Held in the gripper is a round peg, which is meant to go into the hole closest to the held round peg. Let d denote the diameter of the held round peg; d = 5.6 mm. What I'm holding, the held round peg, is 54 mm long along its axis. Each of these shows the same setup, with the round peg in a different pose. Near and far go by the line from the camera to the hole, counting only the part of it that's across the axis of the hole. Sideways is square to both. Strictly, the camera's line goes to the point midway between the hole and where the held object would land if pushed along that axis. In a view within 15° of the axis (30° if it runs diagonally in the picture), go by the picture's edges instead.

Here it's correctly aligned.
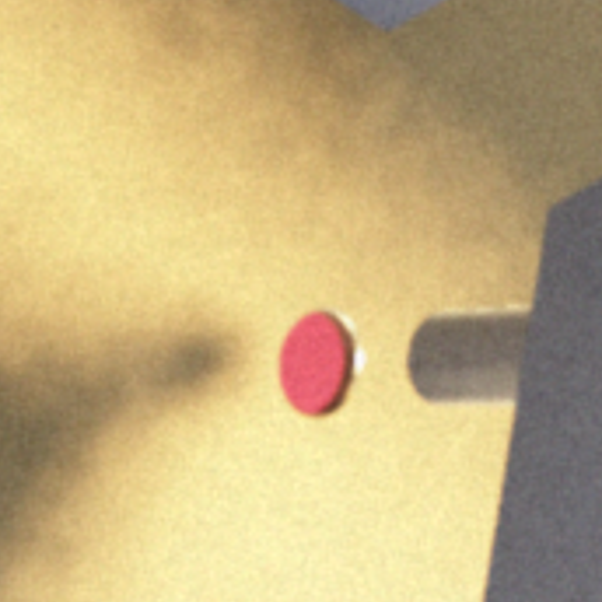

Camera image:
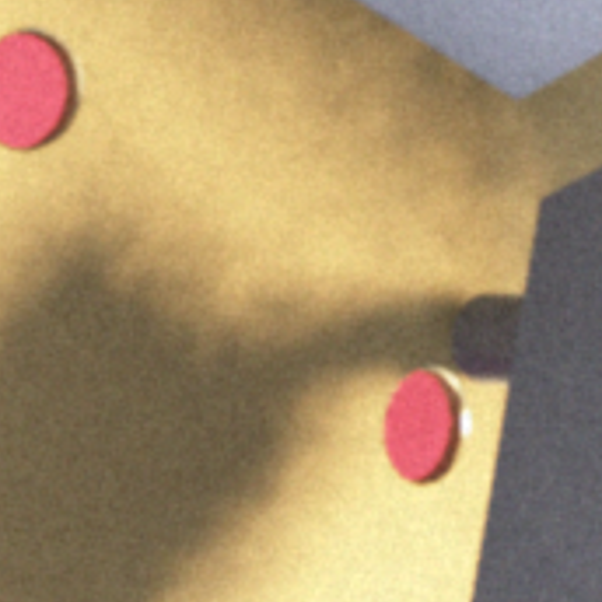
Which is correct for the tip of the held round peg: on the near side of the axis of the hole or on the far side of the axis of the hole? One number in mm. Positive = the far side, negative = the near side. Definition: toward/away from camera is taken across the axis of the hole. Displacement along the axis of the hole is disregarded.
3.4
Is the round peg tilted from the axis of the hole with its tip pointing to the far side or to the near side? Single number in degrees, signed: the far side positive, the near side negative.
6
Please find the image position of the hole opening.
(426, 425)
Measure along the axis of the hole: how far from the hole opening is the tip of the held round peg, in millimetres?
1.0 mm

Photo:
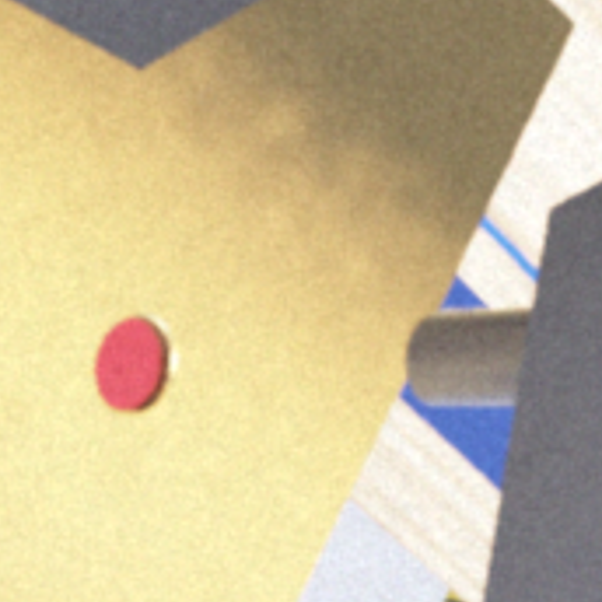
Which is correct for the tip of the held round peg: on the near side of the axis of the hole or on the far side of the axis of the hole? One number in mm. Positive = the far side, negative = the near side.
-0.1
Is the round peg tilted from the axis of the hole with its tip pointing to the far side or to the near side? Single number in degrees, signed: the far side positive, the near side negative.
0
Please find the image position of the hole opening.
(135, 363)
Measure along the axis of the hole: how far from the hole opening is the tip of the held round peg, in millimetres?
34.0 mm

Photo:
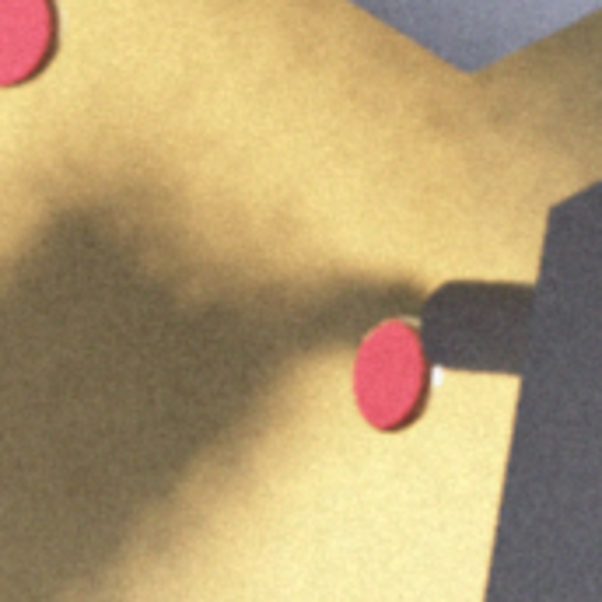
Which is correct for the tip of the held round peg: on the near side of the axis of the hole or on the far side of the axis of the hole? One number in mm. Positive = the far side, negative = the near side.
1.8
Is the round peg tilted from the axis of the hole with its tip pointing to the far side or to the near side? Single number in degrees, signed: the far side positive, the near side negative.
0
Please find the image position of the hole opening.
(396, 375)
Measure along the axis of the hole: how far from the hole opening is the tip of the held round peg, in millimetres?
2.4 mm

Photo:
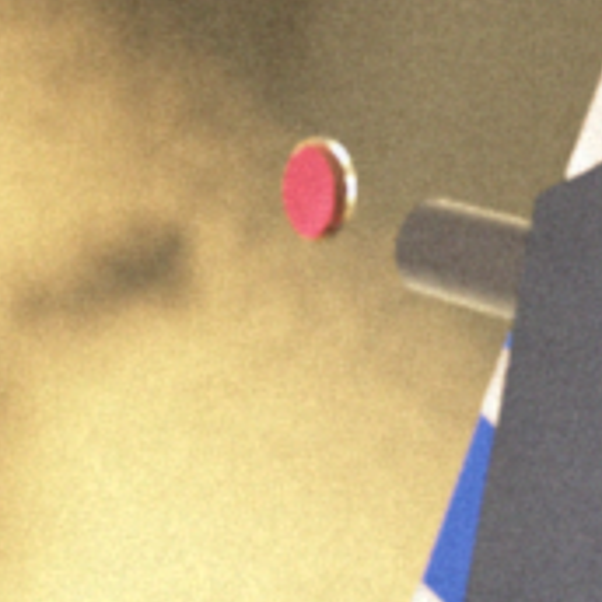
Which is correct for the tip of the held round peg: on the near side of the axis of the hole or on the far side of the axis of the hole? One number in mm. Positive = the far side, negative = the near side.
-3.5
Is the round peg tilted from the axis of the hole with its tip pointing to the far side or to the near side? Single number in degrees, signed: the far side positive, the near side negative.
10
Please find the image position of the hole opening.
(319, 189)
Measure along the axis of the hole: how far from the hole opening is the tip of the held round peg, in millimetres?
12.1 mm

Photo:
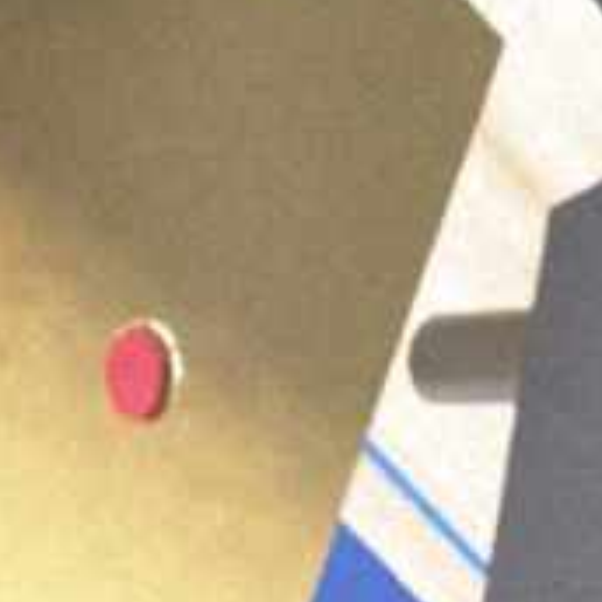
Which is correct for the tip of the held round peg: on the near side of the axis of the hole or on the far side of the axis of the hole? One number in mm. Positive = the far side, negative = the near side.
-2.7
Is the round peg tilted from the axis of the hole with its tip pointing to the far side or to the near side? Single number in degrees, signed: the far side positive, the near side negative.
11
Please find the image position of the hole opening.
(143, 371)
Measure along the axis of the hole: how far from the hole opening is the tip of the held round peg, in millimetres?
28.7 mm

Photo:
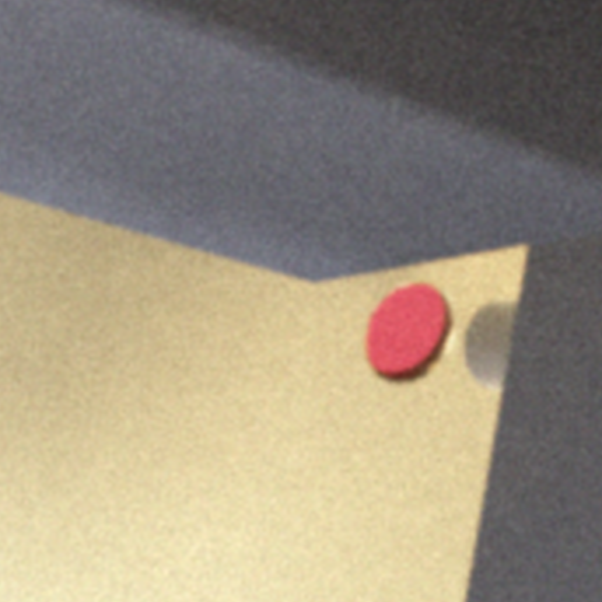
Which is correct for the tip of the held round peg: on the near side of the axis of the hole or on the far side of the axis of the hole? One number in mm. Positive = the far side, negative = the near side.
0.1
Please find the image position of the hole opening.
(411, 332)
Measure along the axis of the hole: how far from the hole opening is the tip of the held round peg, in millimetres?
9.0 mm

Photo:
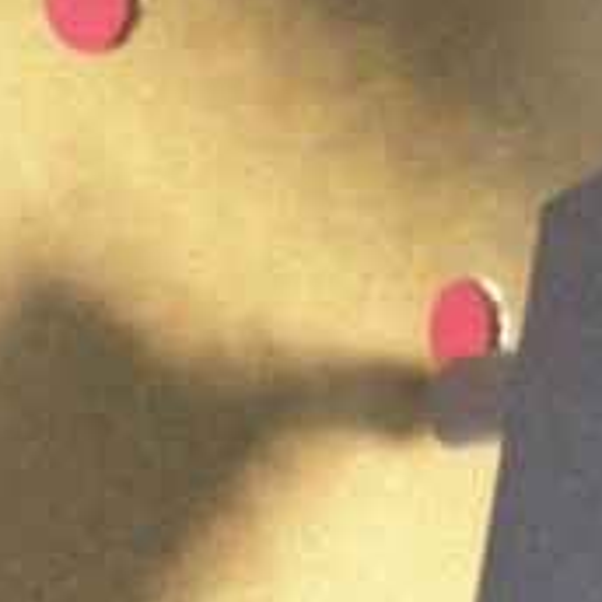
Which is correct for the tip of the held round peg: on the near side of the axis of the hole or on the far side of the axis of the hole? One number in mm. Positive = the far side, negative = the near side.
-3.0
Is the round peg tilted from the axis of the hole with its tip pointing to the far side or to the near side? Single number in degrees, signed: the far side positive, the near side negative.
3
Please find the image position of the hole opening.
(469, 330)
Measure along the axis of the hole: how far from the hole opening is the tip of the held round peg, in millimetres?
2.1 mm
